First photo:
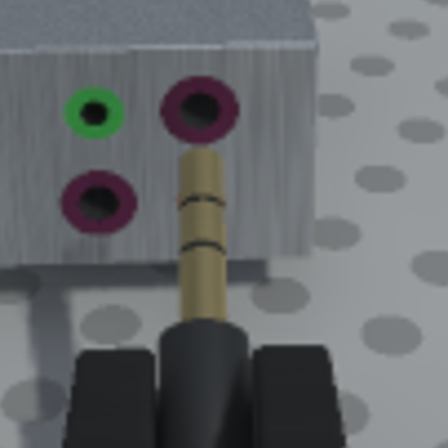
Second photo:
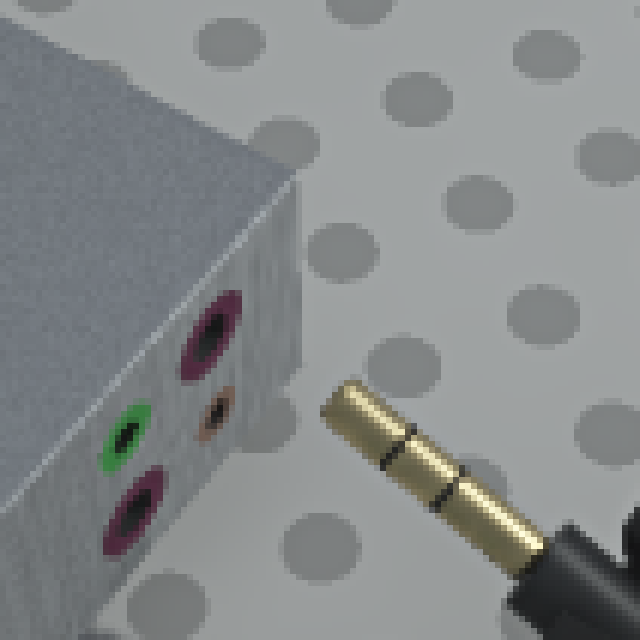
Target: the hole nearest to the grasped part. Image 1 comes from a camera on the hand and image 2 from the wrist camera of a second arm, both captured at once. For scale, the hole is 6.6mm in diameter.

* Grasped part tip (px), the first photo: (201, 156)
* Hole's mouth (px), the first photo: (199, 110)
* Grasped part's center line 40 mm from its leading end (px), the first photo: (204, 417)
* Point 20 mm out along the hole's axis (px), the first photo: (202, 181)
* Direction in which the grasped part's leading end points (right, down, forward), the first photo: [-0.02, -0.68, 0.73]
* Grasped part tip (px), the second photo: (333, 394)
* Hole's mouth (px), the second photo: (210, 337)
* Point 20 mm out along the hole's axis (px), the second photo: (352, 416)
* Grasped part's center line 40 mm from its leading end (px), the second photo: (604, 618)
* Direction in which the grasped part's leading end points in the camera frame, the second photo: [-0.77, -0.63, 0.04]
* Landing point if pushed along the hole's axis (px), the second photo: (209, 325)
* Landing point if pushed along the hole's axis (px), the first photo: (198, 96)
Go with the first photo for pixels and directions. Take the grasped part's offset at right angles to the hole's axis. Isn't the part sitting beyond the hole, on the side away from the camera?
No
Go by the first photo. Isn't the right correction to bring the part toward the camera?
No
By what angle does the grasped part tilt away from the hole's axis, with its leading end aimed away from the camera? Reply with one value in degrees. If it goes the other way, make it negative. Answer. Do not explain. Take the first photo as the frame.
-20
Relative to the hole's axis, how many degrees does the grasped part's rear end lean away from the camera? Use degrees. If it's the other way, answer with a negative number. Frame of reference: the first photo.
20
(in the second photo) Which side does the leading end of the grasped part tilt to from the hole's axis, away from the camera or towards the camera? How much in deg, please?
Towards, 17°
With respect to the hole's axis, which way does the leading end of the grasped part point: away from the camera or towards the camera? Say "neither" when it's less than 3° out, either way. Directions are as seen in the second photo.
Towards
